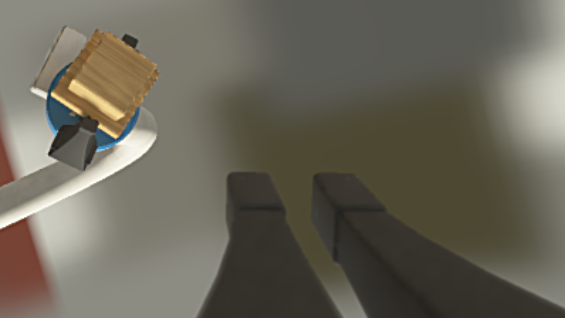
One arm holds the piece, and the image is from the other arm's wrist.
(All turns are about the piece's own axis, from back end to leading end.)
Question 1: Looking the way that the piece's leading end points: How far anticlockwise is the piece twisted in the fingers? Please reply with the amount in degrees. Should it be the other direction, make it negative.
+9
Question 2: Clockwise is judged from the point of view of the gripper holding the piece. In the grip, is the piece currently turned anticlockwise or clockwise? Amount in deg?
Anticlockwise, 9°
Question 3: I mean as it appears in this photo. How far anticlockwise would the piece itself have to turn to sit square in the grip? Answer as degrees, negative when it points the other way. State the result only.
+9
